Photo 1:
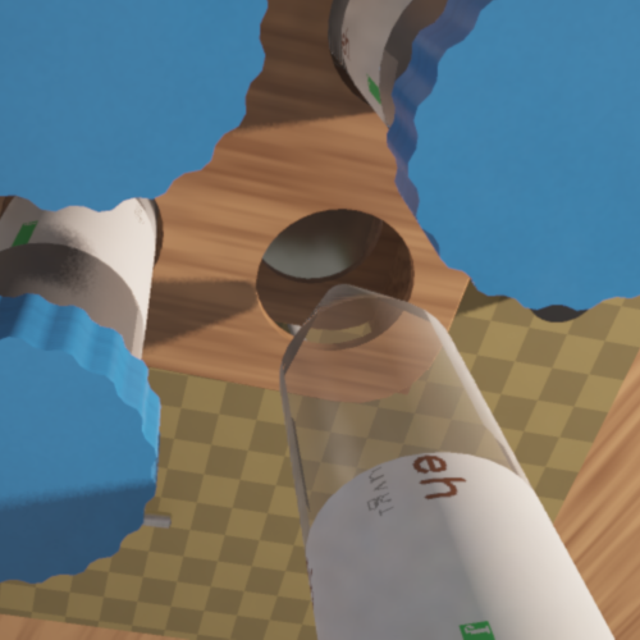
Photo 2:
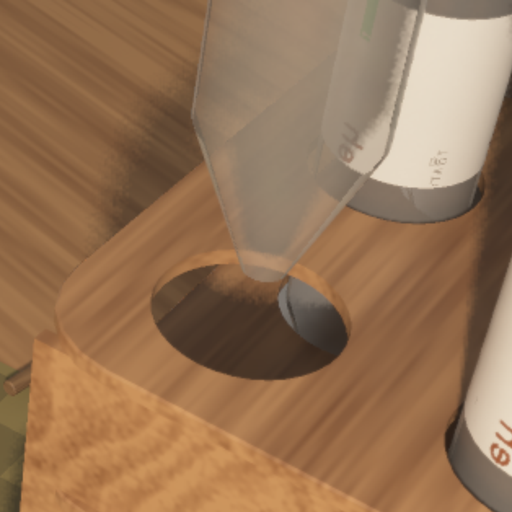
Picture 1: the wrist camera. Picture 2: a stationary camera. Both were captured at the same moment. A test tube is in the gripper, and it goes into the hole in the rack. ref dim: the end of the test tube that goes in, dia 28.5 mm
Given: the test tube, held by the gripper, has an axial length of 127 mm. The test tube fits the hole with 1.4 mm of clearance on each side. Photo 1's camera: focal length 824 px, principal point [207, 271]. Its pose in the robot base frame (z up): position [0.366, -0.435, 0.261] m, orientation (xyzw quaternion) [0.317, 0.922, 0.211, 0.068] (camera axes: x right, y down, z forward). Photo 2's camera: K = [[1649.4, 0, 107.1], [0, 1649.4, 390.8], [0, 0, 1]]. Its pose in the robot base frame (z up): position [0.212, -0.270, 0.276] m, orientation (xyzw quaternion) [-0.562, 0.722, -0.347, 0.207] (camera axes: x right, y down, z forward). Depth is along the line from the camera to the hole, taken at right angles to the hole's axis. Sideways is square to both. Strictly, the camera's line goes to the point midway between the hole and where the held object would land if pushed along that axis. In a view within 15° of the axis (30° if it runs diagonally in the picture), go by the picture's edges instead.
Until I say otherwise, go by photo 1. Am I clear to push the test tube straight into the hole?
Yes. It's lined up and straight, so slide it straight in.
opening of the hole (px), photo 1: [335, 282]
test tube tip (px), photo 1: [342, 301]
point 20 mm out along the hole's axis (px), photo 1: [351, 333]
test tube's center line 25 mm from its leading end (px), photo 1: [367, 373]
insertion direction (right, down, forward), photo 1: [-0.01, -0.43, 0.90]
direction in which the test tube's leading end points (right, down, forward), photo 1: [-0.01, -0.43, 0.90]
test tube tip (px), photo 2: [264, 267]
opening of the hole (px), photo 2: [250, 312]
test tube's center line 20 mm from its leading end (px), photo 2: [285, 157]
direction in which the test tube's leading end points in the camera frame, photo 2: [-0.09, 0.73, 0.67]
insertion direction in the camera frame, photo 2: [-0.09, 0.73, 0.67]
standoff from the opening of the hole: 9.1 mm
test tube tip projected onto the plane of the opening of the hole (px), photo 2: [254, 313]
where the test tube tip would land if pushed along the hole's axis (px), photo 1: [335, 279]
